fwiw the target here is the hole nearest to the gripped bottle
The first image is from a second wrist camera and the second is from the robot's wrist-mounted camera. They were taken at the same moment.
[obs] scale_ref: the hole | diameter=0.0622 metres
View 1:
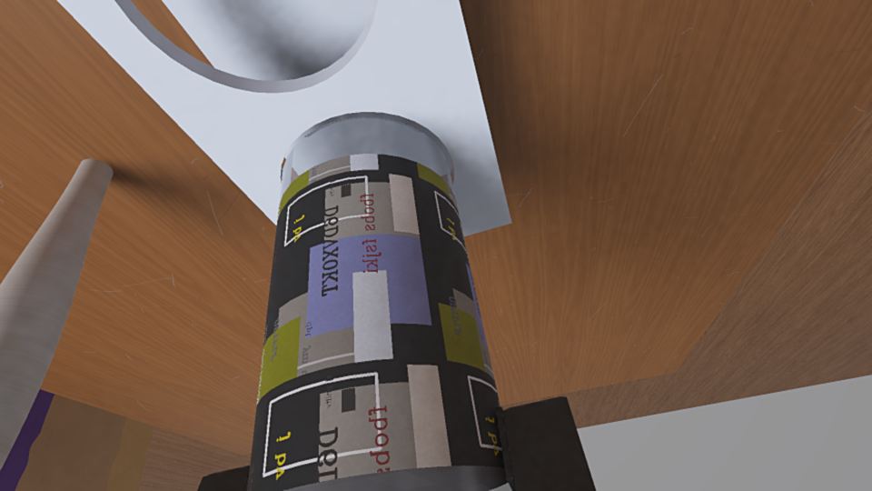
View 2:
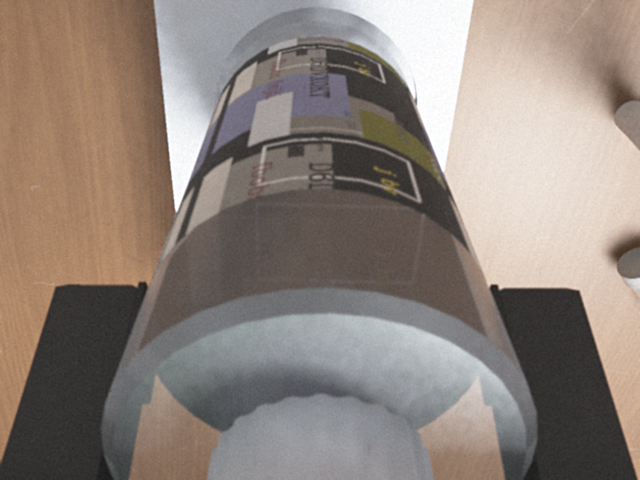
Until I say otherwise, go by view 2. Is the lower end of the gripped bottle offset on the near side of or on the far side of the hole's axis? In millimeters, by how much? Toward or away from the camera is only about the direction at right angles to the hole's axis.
Far side, 1.5 mm
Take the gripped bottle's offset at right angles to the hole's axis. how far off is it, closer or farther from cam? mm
farther, 1.5 mm
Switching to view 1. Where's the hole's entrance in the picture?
(370, 183)
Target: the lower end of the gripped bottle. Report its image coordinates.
(368, 181)
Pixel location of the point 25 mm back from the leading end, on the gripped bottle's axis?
(371, 235)
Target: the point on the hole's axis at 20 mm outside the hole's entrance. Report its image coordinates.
(372, 226)
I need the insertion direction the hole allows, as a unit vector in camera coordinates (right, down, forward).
[-0.12, -0.79, 0.59]
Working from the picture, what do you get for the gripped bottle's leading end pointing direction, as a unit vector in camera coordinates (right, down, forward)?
[-0.12, -0.80, 0.59]
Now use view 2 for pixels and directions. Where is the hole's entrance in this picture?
(316, 113)
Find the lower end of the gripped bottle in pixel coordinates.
(316, 118)
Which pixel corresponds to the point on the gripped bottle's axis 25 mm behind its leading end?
(316, 152)
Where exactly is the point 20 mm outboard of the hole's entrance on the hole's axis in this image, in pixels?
(316, 140)
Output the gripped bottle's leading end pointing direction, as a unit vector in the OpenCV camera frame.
[-0.01, -0.55, 0.84]
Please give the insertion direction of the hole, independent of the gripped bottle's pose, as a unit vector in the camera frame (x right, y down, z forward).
[-0.01, -0.55, 0.84]
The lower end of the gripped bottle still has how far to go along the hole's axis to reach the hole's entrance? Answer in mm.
0.2 mm
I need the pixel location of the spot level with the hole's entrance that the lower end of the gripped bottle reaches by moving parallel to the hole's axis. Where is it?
(316, 117)
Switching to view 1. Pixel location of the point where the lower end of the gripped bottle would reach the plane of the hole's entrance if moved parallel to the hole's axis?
(368, 181)
